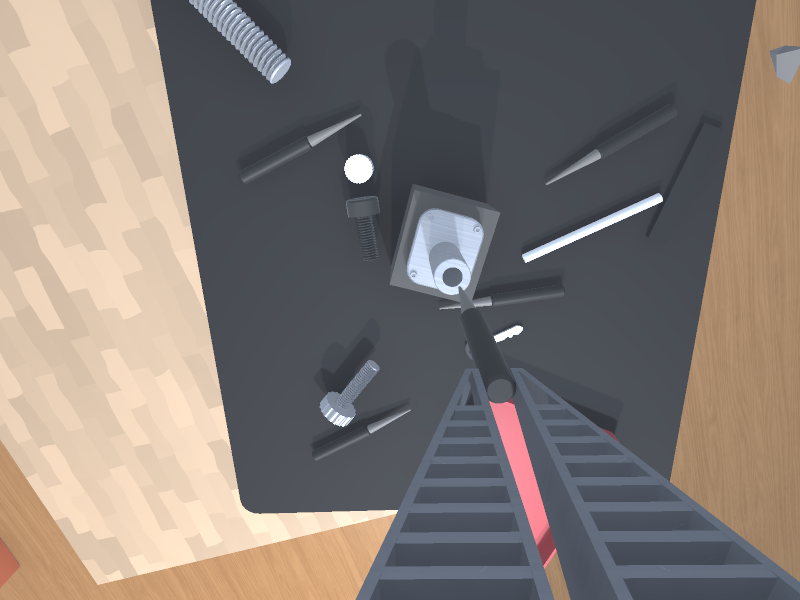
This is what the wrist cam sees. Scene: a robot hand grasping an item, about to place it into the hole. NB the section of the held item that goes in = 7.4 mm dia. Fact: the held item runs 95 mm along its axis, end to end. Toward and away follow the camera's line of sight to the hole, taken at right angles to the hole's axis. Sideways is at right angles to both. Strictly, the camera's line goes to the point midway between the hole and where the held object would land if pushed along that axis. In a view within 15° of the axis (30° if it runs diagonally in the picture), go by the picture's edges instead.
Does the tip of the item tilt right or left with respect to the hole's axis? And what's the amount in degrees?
0 degrees
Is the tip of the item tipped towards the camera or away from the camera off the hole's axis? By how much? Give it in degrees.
1 degree towards
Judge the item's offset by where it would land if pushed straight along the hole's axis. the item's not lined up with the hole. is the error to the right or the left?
to the right
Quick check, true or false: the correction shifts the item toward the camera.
False
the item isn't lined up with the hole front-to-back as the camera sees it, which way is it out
forward, toward the camera
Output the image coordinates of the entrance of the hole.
(452, 277)
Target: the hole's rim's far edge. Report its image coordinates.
(456, 286)
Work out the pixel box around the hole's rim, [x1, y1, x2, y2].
[442, 267, 462, 286]
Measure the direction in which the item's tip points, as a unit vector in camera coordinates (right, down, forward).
[0.00, -0.33, 0.95]
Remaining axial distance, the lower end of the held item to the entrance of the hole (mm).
29.6 mm
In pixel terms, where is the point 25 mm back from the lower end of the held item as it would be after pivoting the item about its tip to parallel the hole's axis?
(466, 305)
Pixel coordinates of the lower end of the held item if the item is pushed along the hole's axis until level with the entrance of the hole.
(453, 271)
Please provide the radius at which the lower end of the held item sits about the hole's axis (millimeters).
3.1
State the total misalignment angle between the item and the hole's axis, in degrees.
1
